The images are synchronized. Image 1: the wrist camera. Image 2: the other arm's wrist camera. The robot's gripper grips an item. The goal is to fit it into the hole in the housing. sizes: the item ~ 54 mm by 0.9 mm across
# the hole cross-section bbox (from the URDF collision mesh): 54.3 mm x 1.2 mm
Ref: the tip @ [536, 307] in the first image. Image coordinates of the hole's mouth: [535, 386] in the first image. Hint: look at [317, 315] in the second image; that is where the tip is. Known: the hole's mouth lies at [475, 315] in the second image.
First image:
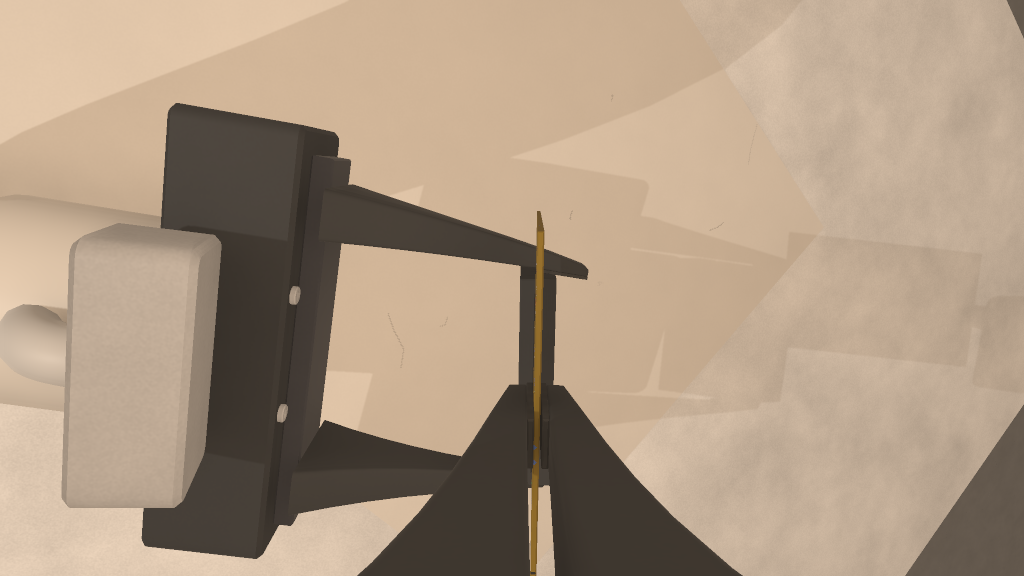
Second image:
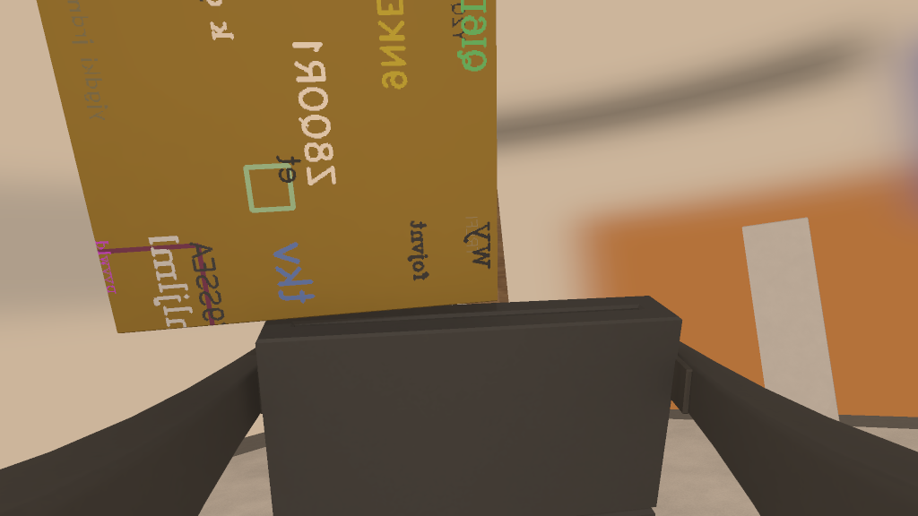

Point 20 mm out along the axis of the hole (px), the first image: [537, 414]
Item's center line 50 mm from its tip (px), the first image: [536, 355]
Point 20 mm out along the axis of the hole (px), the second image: [478, 186]
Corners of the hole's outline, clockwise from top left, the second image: [302, 322], [631, 305], [635, 308], [301, 325]
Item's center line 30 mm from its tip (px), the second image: [292, 103]
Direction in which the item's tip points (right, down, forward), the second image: [0.03, 0.95, 0.31]
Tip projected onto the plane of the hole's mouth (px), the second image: [317, 323]
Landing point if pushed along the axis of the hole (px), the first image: [536, 306]
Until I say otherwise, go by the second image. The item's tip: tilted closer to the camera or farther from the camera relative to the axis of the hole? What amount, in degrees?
Farther, 1 degree
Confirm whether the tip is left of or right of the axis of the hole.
Left
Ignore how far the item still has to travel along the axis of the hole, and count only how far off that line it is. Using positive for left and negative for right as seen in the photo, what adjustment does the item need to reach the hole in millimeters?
-23.7 mm
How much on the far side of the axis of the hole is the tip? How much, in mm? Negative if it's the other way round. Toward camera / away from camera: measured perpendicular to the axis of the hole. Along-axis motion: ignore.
-1.4
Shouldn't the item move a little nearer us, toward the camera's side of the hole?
No
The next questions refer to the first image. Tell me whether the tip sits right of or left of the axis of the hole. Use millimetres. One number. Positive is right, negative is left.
1.6
